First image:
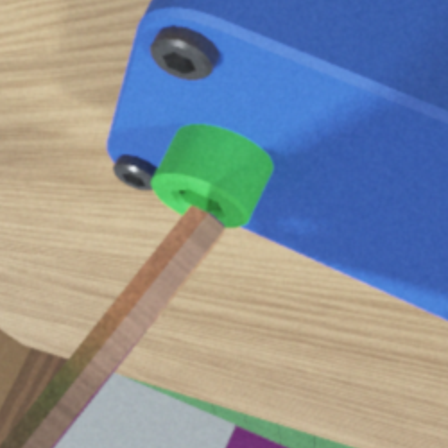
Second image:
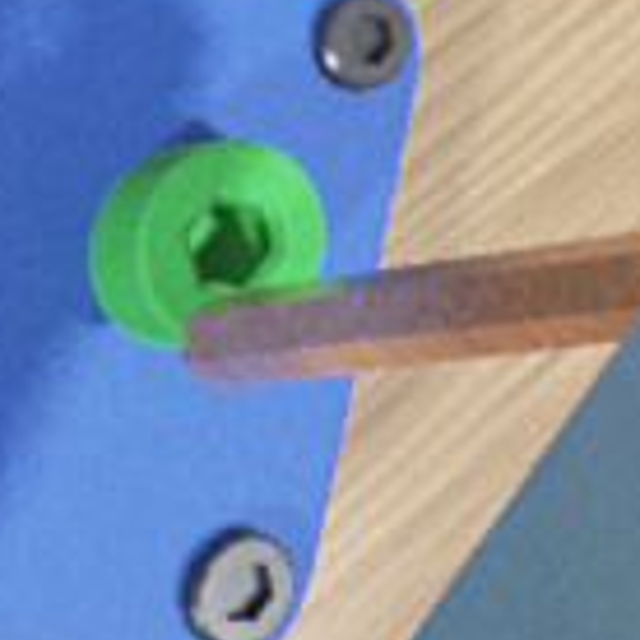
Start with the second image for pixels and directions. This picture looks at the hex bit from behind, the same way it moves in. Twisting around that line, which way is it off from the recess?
Clockwise.

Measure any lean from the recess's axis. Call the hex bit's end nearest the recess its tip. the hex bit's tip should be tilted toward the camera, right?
no

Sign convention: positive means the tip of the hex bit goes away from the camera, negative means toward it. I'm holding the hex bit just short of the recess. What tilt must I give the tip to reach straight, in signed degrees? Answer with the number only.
13

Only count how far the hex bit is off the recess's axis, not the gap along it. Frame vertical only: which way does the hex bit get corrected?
Toward the top

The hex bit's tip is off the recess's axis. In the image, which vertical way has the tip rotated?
Down

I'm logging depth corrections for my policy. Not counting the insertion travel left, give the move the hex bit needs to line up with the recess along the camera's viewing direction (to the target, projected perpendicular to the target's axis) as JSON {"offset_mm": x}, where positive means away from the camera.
{"offset_mm": 2}

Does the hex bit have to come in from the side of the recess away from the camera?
No
